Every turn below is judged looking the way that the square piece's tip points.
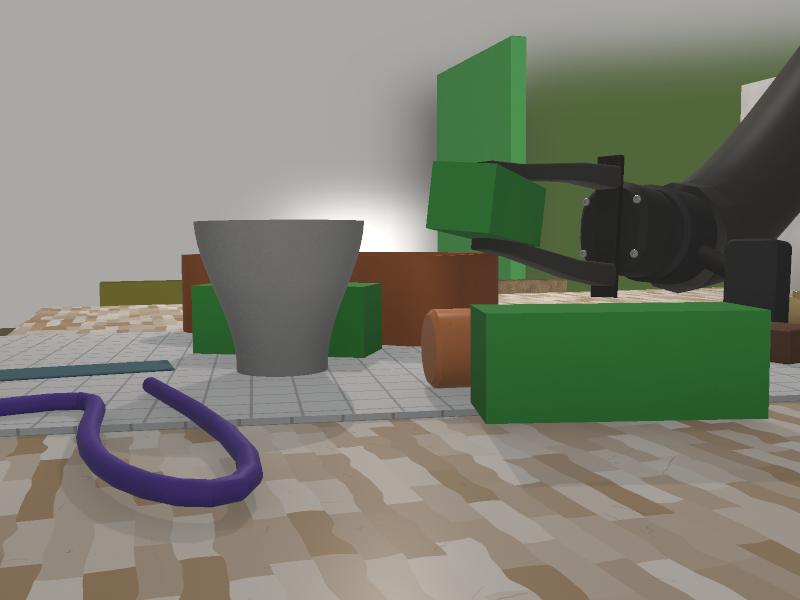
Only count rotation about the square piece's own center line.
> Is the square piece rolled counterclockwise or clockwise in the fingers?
Counterclockwise
